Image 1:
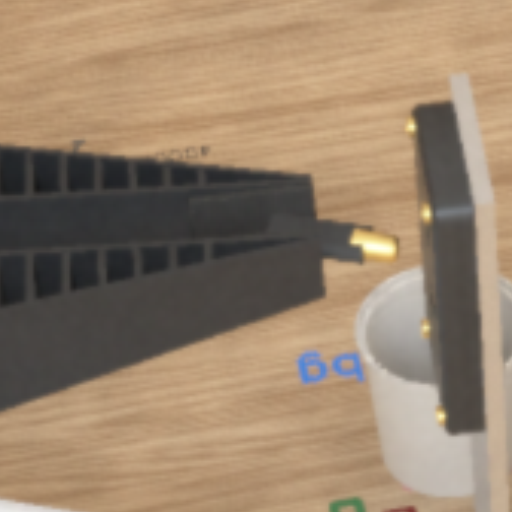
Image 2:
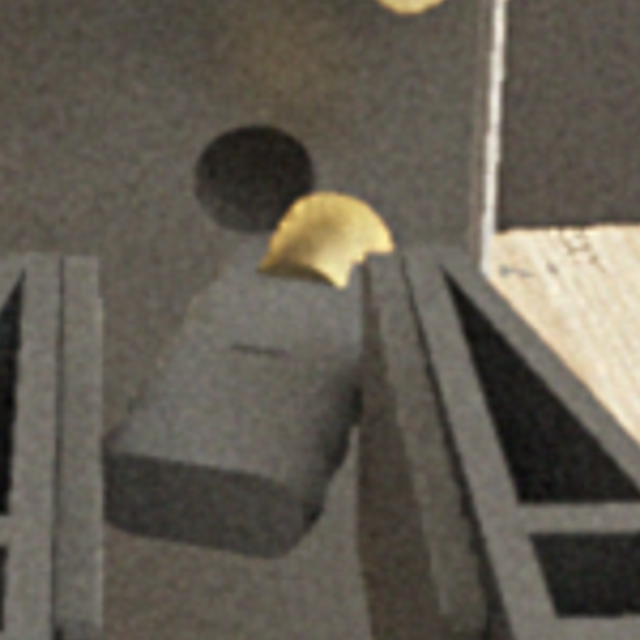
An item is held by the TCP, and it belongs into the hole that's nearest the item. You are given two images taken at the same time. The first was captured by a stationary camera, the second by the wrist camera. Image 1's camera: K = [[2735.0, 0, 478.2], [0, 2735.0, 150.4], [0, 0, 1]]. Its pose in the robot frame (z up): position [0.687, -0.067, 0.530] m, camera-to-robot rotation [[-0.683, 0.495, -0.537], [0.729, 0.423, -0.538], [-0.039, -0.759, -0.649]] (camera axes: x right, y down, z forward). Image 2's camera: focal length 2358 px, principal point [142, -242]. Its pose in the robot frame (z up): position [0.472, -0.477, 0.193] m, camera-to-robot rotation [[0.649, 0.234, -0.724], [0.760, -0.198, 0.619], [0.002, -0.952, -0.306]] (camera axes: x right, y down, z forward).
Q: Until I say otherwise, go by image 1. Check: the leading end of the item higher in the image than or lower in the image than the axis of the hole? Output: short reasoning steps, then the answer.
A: Tip at [397, 249], hole at [427, 233]
Gap along the axis ≈ 7.2 mm
Pushed straight in, it lands at [430, 246]
Its miss has a component of 13.1 px down in the image
Scale that way ≈ 4.57 px/mm
Offset = 13.1 / 4.57 = 2.9 mm
=> lower
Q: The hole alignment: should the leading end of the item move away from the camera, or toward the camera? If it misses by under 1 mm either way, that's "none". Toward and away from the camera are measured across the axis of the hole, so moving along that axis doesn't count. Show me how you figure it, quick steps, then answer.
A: Image 1: tip at [397, 249], hole at [427, 233]
Image 2: tip at [338, 240], hole at [254, 180]
Let g be the gap along the axis, d the offset away from image 1's camera, and s the offset downward in image 1
s ≈ 2.9 mm
In image 1 it looks 7.0 mm out along the axis: 1.0 g + 0.05 d = 7.0
In image 2 it looks 4.2 mm across the axis (right is positive): -0.83 d + 0.56 s = 4.2
Solving: g = 7.2 mm, d = -3.1 mm
=> away
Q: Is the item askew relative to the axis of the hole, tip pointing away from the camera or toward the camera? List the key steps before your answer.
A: If it were straight, the item would be seen about 88° from end-on
It's seen about 99° from end-on
Its back end leans 99 - 88 = 11° away from the camera, so its tip points toward the camera
=> toward
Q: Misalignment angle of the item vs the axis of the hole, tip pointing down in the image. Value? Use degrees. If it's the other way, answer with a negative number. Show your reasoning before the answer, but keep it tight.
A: Tip at [397, 249]
20 mm back along its center line: [308, 236]
If it were straight, that would be at [306, 260]
The difference has a component of 24.3 px up in the image
At about 4.58 px/mm, that's 24.3 / 4.58 = 5.3 mm
Its back end leans asin(5.3 / 20) = 15° that way, so its tip points down in the image
=> +15
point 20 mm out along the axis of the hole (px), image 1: [337, 243]
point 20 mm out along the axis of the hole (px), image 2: [280, 366]
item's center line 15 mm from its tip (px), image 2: [271, 364]
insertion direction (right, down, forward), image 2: [-0.02, -0.31, 0.95]
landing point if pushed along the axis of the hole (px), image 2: [325, 179]
